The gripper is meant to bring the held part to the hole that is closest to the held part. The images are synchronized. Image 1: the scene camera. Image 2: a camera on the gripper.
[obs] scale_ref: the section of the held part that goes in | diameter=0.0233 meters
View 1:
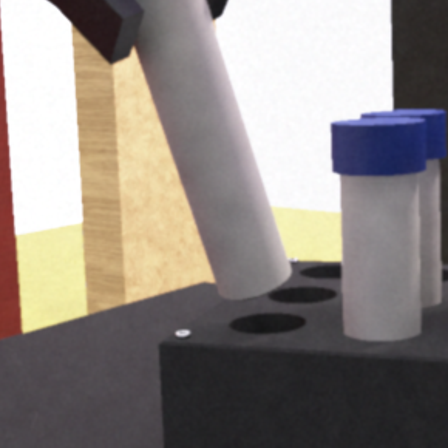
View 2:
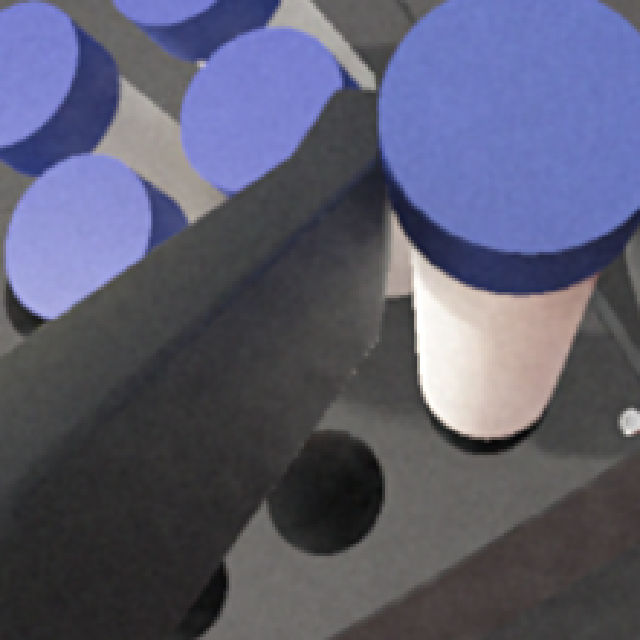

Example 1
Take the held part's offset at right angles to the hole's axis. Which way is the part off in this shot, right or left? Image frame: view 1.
It's off to the left.

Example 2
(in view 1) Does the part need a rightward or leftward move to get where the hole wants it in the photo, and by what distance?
Rightward, 3.2 mm

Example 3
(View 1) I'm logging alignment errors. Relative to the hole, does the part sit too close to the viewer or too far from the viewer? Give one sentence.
It sits too close to the viewer.

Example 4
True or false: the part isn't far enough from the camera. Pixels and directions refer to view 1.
True

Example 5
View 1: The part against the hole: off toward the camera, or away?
toward the camera

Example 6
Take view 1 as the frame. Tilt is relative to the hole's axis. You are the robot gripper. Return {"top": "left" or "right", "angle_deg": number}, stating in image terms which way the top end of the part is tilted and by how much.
{"top": "left", "angle_deg": 15}

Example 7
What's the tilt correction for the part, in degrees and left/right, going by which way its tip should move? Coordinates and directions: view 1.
15° left

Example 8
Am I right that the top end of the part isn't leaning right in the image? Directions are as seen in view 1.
Yes

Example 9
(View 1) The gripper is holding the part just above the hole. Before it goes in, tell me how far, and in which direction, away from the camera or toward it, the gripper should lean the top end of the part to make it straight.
11 degrees, away from the camera

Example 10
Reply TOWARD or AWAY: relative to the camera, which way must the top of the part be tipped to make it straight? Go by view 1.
AWAY

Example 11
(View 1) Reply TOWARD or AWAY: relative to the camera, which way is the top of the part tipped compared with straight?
TOWARD
